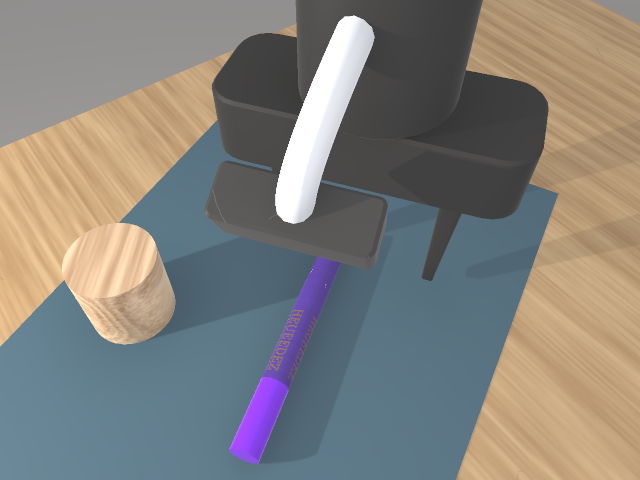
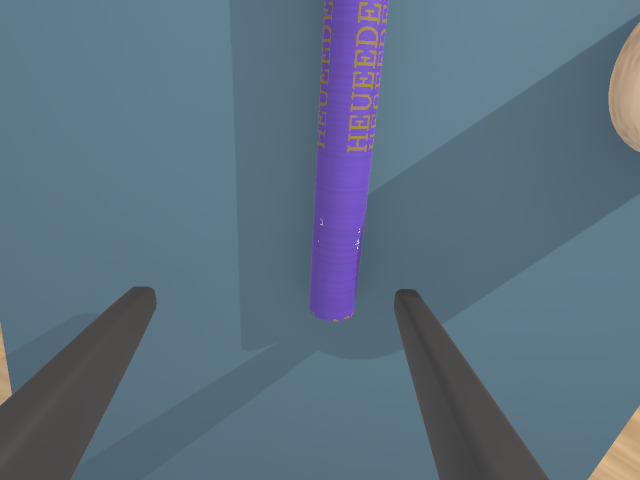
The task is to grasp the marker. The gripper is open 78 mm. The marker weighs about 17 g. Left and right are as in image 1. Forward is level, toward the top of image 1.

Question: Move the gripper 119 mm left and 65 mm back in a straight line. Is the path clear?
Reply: No.
